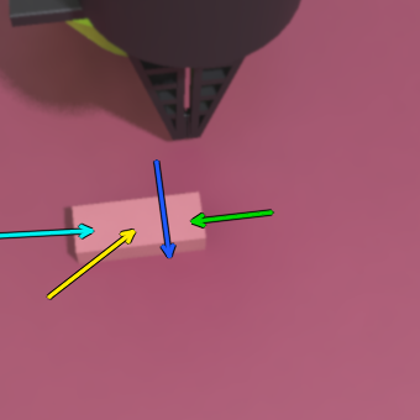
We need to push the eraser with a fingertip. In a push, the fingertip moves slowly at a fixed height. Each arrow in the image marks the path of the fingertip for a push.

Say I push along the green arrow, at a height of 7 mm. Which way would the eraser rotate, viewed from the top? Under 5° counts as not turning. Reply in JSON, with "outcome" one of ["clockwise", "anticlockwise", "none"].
{"outcome": "none"}

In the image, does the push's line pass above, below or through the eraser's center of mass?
Through it

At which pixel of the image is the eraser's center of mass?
[139, 228]

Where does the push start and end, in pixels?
From [271, 212] to [193, 221]
